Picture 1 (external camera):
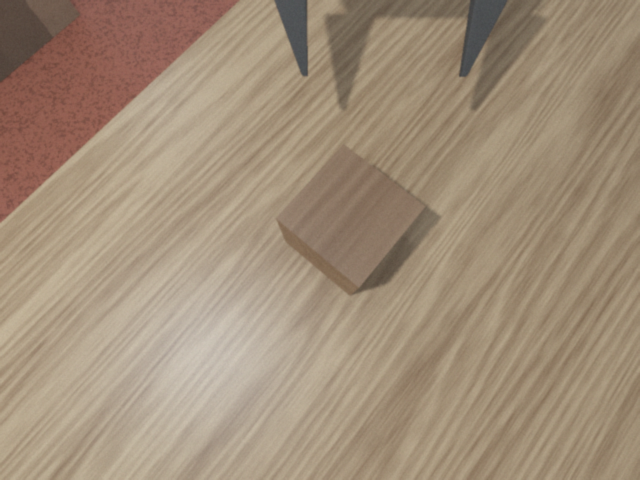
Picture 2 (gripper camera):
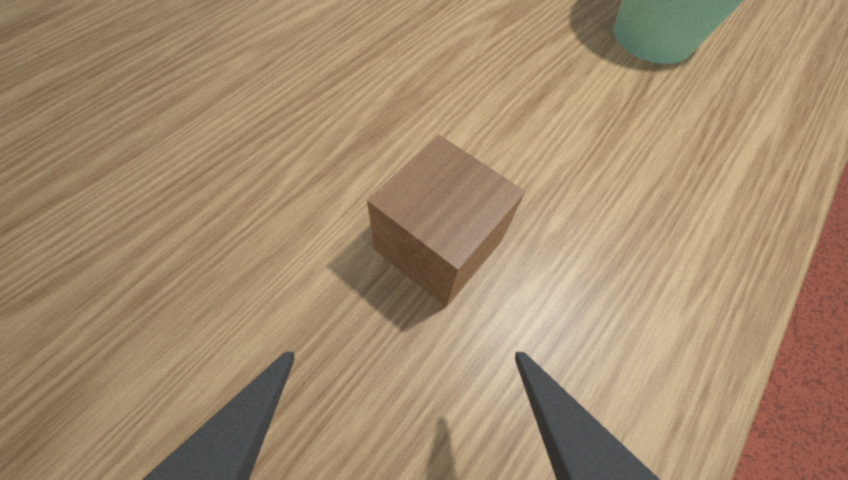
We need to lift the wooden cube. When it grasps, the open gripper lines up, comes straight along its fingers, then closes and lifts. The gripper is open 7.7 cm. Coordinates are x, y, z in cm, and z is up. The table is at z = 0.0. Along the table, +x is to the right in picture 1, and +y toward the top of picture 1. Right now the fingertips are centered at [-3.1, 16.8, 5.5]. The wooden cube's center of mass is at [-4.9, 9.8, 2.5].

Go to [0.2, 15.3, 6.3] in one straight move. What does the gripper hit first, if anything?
Nothing
